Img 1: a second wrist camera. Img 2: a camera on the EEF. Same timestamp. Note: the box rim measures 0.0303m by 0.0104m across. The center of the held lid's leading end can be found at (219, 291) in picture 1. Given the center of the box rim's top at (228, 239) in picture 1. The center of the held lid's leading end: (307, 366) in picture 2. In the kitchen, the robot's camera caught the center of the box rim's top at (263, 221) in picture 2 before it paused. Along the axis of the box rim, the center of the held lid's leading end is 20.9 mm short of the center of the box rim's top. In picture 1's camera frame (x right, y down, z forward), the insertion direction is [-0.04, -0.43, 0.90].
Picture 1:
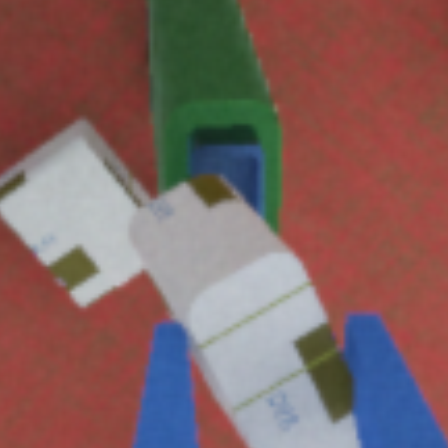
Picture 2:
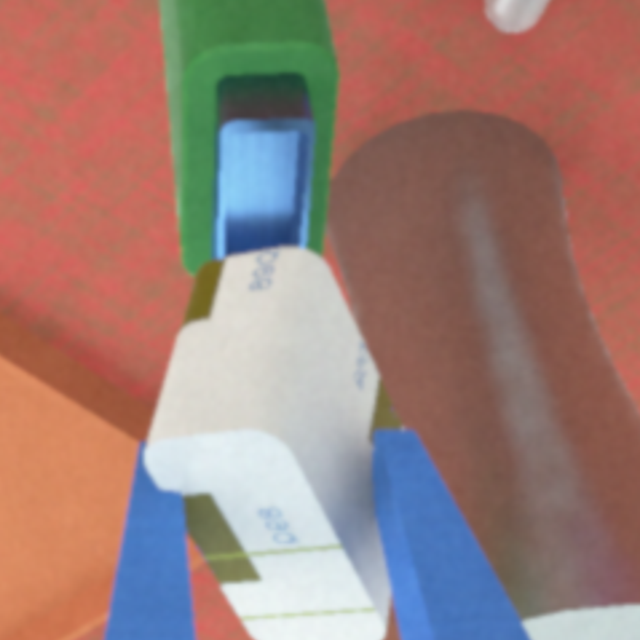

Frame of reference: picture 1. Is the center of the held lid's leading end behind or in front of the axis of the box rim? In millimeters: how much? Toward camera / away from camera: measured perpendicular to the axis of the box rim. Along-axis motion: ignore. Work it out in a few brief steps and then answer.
Picture 1: leading end at (219, 291), box rim at (228, 239)
Picture 2: leading end at (307, 366), box rim at (263, 221)
Let g be the gap along the axis, d the offset away from picture 1's camera, and s the offset to the right in picture 1
s ≈ -2.6 mm
In picture 1 it looks 6.7 mm out along the axis: 0.44 g + 0.9 d + 0.01 s = 6.7
In picture 2 it looks 16.2 mm out along the axis: 0.69 g - 0.73 d + 0.01 s = 16.2
Solving: g = 20.7 mm, d = -2.7 mm
Answer: 2.7 mm in front
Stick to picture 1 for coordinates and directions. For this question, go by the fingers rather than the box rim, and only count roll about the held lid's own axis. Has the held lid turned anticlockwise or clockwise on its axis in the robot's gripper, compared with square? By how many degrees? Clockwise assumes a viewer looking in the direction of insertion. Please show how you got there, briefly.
Across its leading end, its midline runs from (172, 318) to (266, 264)
Square in the fingers, that would run from (167, 300) to (270, 282)
So it's rolled about 23° anticlockwise
Answer: 23° anticlockwise
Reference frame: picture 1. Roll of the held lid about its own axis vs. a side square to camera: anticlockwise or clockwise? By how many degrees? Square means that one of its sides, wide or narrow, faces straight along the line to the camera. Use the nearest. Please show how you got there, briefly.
Across its leading end, its midline runs from (172, 318) to (266, 264)
Square to the camera, that would run from (176, 324) to (262, 258)
So it's rolled about 9° clockwise
Answer: 9° clockwise
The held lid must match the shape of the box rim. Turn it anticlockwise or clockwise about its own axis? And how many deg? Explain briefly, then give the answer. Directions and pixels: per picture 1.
Across its leading end, its midline runs from (172, 318) to (266, 264)
Matched to the box rim, that would run from (167, 300) to (270, 282)
So it's rolled about 24° anticlockwise
Answer: 24° clockwise
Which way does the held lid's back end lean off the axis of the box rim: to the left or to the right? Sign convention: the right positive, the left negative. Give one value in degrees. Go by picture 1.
15
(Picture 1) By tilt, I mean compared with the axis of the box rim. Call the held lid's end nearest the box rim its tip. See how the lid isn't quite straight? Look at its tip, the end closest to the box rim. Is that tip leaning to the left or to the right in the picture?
Left
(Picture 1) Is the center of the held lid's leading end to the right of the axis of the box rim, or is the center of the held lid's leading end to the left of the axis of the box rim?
Left
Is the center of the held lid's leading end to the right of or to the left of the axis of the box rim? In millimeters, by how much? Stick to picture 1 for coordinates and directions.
2.6 mm left
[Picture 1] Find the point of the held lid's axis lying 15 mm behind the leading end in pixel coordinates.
(259, 343)
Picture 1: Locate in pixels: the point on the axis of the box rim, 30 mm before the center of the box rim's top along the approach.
(247, 337)
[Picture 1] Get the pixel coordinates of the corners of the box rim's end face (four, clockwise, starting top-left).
(192, 146), (263, 144), (262, 325), (195, 328)
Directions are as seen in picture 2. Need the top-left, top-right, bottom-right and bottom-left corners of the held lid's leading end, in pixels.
(184, 262), (317, 239), (420, 461), (298, 474)
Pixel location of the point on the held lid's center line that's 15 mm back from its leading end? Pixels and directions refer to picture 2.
(285, 471)
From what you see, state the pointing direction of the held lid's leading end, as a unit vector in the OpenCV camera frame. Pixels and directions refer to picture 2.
[0.21, -0.72, 0.66]
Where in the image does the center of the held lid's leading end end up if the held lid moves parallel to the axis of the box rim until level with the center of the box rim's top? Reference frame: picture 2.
(287, 234)
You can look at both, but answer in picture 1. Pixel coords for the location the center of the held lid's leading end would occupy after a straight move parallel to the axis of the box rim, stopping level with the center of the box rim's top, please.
(208, 226)
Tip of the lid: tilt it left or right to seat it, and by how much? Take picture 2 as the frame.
Left by 15°
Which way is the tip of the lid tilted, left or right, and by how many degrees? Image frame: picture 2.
Right, 15 degrees
